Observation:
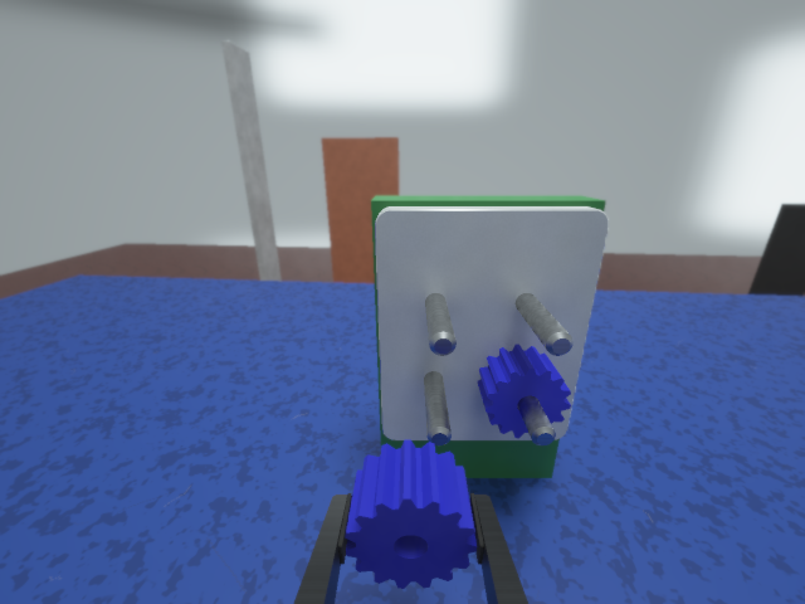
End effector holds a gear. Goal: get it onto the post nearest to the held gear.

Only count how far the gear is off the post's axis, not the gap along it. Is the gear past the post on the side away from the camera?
Yes
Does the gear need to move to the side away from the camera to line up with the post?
No
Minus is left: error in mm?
-9.5 mm
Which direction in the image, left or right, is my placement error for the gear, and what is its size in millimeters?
Left, 9.5 mm
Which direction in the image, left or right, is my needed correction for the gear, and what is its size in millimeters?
Right, 9.5 mm
